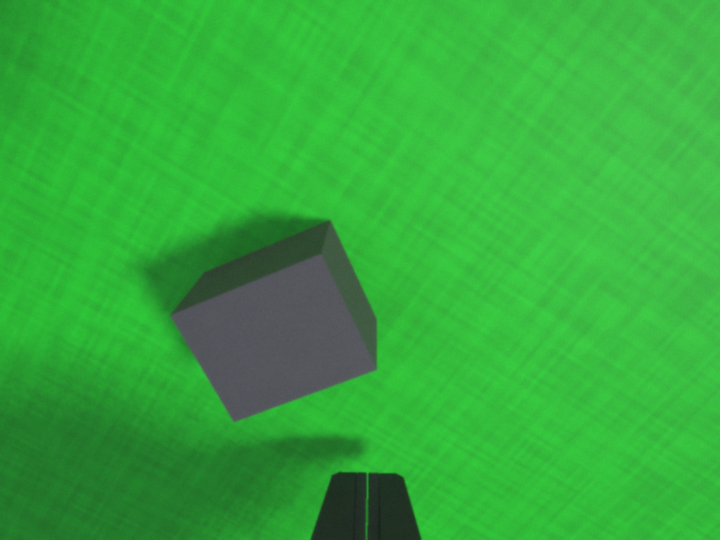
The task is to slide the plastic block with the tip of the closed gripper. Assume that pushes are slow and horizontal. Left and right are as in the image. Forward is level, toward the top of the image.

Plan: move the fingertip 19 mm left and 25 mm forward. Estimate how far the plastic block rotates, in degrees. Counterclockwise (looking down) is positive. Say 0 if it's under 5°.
-19

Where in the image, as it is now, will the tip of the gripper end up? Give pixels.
(267, 369)
